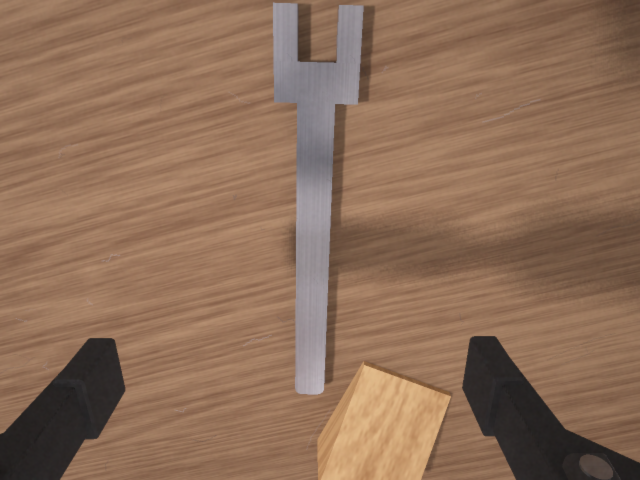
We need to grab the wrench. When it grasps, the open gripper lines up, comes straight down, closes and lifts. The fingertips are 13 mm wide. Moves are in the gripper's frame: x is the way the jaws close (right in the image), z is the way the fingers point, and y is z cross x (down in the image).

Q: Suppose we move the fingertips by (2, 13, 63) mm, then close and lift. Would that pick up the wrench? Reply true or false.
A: false

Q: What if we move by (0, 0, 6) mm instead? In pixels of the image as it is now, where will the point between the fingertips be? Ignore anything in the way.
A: (294, 348)
